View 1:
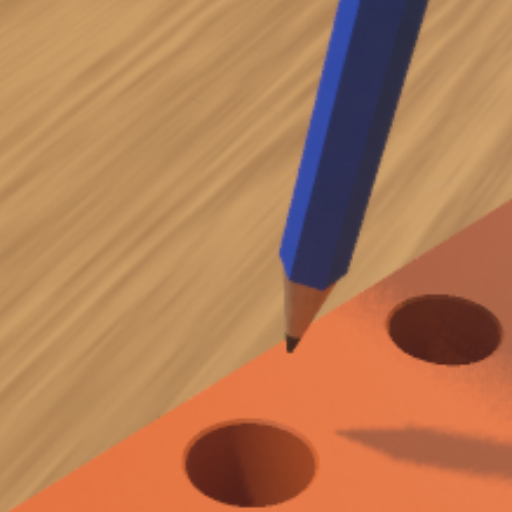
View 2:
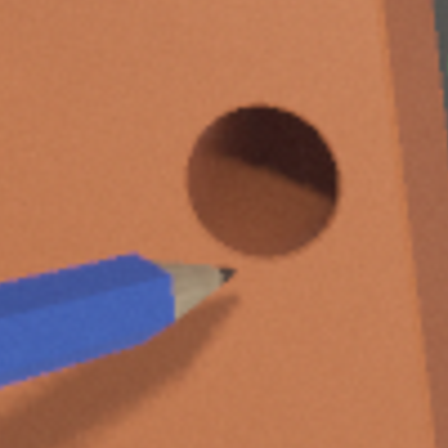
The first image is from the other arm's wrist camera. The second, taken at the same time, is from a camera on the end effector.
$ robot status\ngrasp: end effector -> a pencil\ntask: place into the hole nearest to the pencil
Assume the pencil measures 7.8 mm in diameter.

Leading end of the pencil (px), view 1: (289, 350)
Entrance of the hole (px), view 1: (251, 461)
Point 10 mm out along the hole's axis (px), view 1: (253, 398)
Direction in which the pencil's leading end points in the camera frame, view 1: [-0.29, 0.54, 0.79]
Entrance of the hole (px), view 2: (260, 182)
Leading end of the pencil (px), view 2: (232, 272)
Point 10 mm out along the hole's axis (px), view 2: (241, 204)
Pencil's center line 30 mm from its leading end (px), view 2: (52, 321)
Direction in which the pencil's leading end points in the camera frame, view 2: [0.38, 0.07, 0.92]
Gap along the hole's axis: 1.47 cm
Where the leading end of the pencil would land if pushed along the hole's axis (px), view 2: (261, 234)
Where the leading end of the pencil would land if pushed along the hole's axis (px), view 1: (285, 443)
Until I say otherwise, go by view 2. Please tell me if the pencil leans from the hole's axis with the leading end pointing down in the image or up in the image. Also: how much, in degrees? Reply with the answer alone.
Down, 6°
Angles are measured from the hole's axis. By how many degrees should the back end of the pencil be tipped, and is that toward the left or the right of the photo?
17°, toward the right.
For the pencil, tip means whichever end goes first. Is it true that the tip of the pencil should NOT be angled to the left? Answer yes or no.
no
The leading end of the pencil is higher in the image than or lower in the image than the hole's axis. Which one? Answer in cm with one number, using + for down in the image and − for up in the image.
0.54
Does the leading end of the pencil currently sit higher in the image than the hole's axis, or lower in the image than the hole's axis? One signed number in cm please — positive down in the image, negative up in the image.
0.54
